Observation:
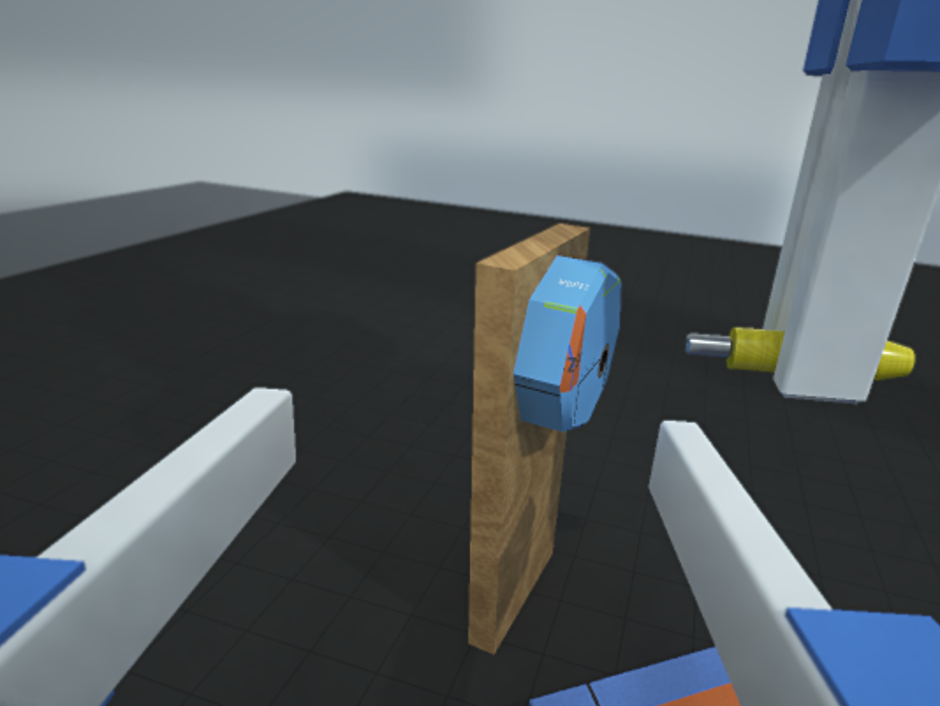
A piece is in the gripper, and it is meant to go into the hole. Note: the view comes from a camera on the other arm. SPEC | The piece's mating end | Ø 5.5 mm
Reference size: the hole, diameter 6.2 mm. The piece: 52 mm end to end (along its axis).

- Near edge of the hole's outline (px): (600, 360)
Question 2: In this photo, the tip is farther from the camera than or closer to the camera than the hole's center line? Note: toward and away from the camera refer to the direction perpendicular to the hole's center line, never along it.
Closer
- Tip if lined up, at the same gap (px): (678, 378)
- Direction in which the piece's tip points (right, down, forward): [-0.99, -0.10, 0.13]
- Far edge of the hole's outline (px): (605, 360)
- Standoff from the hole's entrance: 20.4 mm
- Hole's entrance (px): (603, 360)
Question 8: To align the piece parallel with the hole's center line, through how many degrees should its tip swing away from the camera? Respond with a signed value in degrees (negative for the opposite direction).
12.6
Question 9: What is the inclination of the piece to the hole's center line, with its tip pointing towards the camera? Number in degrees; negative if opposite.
12.6
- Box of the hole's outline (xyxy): [599, 349, 607, 371]
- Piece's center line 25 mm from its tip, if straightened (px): (792, 367)
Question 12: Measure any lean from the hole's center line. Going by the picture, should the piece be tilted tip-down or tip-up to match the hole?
tip-up
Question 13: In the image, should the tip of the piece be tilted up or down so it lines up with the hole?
up
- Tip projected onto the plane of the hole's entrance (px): (607, 327)
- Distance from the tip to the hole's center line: 9.7 mm
